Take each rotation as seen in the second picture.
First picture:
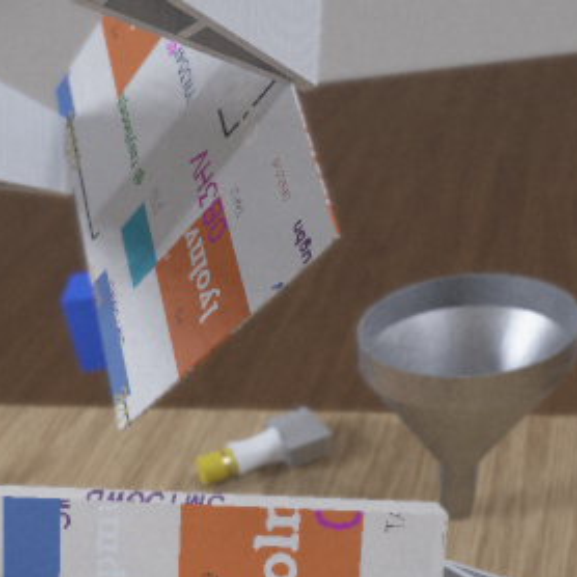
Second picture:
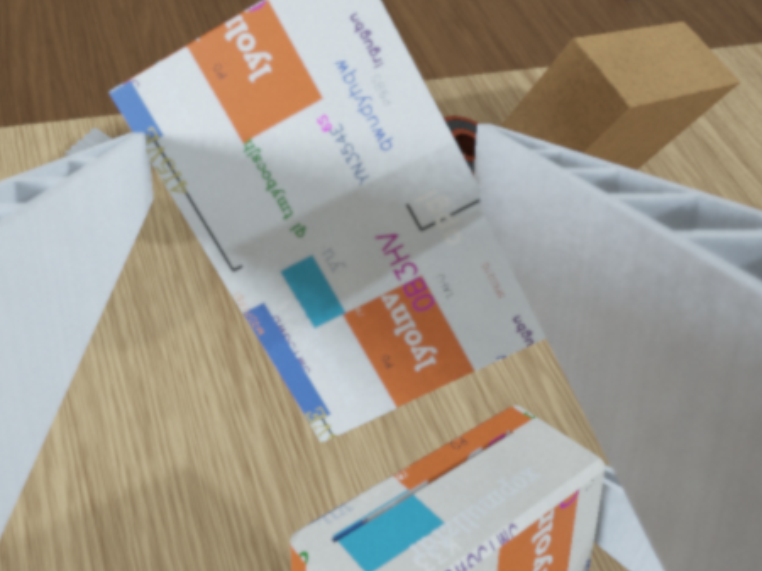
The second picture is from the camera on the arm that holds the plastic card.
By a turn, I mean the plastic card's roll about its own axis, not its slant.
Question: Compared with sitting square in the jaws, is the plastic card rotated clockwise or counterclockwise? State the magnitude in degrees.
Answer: Clockwise, 2 deg

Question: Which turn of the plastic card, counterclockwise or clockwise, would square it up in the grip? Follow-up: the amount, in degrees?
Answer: Counterclockwise, 2 deg

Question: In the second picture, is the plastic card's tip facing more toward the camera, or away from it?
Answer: Away
